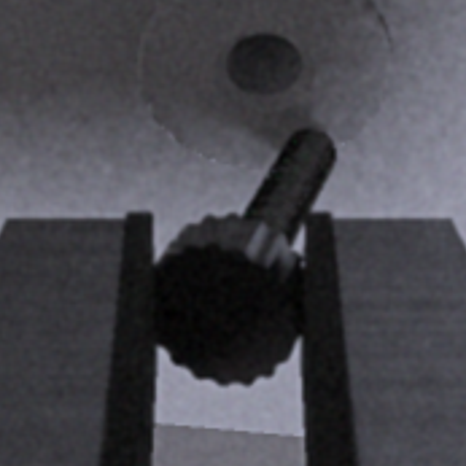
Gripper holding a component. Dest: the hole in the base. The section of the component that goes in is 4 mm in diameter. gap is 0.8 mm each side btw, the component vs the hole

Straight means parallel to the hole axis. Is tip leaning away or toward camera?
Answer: away
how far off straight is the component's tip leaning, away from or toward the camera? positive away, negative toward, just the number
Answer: +15°
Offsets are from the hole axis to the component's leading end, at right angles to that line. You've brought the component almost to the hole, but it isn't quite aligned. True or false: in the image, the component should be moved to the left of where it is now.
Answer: True
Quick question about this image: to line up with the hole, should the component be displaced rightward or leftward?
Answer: It should be displaced leftward.
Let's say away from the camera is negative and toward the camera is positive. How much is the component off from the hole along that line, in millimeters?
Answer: -7 mm
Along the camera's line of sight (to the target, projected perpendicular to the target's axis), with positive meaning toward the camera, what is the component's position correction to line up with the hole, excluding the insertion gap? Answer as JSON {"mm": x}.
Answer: {"mm": 7}
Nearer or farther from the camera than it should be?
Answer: farther
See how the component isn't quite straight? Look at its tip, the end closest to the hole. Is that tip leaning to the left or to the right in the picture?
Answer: Right
